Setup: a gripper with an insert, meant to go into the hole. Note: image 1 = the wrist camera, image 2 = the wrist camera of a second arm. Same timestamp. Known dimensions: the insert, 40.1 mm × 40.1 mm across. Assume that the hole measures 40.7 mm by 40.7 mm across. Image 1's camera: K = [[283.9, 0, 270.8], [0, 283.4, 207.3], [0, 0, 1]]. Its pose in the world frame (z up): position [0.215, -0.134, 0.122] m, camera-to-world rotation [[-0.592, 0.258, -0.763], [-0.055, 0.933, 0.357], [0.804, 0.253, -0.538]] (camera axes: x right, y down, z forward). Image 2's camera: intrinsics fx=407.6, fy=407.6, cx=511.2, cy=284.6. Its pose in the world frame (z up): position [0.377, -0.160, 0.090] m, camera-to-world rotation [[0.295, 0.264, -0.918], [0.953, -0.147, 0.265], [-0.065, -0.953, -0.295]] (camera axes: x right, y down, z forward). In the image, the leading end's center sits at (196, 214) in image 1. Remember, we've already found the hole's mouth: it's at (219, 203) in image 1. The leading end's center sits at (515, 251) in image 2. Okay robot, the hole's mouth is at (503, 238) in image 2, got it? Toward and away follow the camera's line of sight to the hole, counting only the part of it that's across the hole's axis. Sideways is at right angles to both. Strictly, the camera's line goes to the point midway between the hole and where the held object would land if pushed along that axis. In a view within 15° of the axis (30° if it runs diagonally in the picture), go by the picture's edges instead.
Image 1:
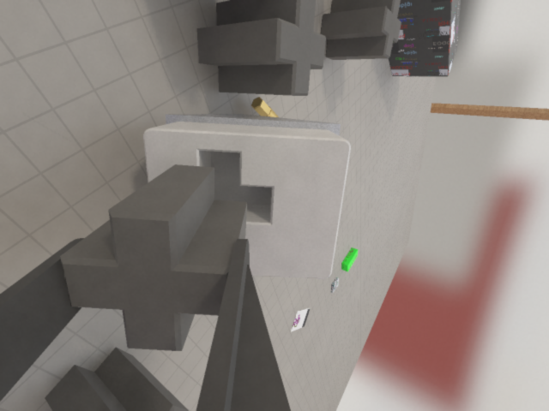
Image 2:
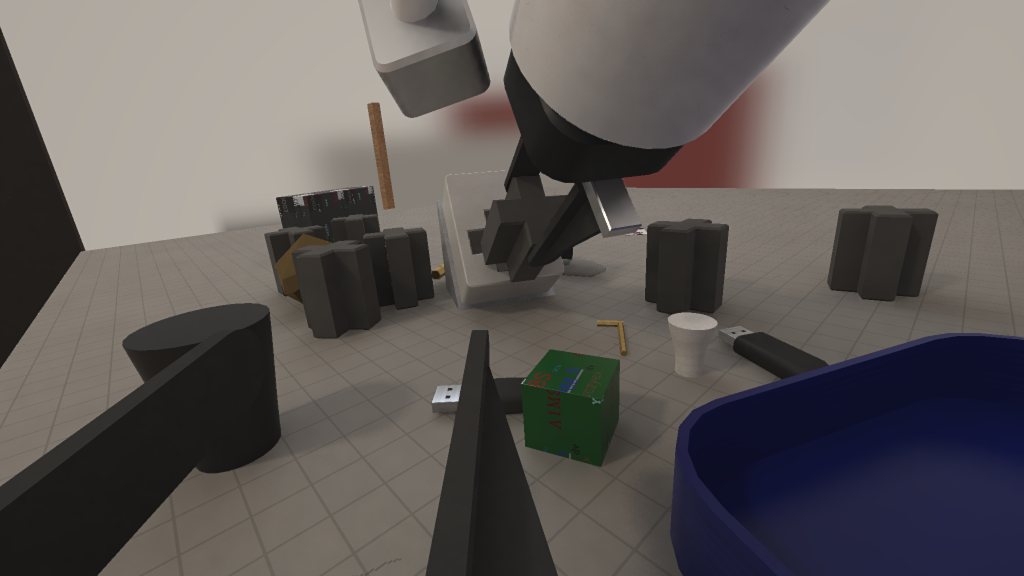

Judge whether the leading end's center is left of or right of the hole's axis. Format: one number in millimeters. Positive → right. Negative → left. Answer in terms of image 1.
-5.7
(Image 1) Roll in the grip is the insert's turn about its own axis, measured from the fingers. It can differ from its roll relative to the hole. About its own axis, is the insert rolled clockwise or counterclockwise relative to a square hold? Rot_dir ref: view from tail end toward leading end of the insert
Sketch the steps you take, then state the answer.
Across its leading end, its midline runs from (149, 211) to (243, 217)
Square in the fingers, that would run from (149, 214) to (243, 214)
So it's rolled about 4° clockwise
=> clockwise
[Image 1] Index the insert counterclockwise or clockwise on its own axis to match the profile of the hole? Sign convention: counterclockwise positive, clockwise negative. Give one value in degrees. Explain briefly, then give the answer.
Across its leading end, its midline runs from (149, 211) to (243, 217)
Matched to the hole, that would run from (149, 212) to (243, 216)
So it's rolled about 1° clockwise
=> 1
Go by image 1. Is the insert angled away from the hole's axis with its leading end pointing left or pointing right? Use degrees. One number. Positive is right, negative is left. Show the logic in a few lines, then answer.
Leading end at (196, 214)
30 mm back along its center line: (172, 252)
If it were straight, that would be at (172, 252)
The difference has a component of 0.0 px left
At about 3.4 px/mm, that's 0.0 / 3.4 = 0.0 mm
Its tail end leans asin(0.0 / 30) = 0° that way
=> 0
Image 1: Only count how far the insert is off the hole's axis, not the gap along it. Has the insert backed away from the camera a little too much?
Yes
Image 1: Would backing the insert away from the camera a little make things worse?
Yes
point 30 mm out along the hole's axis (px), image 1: (202, 238)
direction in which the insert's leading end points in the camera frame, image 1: [0.00, -0.36, 0.93]
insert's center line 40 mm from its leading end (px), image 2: (531, 217)
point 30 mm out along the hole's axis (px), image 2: (513, 212)
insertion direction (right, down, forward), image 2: [-0.20, 0.35, 0.91]
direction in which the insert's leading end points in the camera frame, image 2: [-0.20, 0.35, 0.91]
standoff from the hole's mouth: 0.1 mm
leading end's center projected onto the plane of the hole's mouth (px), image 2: (515, 251)
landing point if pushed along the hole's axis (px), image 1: (196, 214)
